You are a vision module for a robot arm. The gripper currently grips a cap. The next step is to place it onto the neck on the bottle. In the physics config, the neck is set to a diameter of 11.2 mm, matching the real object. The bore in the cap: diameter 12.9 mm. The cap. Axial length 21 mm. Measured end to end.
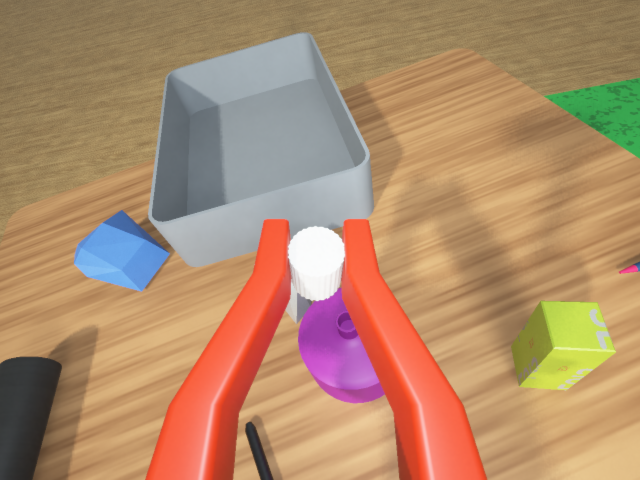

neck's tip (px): [347, 321]
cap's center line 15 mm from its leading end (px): [316, 258]
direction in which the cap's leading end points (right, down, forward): [0.00, 0.50, 0.87]
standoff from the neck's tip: 50.1 mm
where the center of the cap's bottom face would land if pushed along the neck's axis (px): [335, 331]

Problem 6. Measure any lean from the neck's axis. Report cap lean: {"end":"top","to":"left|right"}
{"end":"top","to":"right"}

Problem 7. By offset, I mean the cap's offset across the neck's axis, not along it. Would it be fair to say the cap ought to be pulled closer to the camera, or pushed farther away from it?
pushed

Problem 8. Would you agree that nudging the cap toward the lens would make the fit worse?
Yes

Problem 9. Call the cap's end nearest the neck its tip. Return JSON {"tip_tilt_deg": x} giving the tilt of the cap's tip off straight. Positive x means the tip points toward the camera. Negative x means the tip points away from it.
{"tip_tilt_deg": -10}

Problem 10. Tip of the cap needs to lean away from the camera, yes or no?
No

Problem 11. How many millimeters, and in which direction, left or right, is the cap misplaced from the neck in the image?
6.7 mm, left

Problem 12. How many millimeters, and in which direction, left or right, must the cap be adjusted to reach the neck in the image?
6.7 mm, right
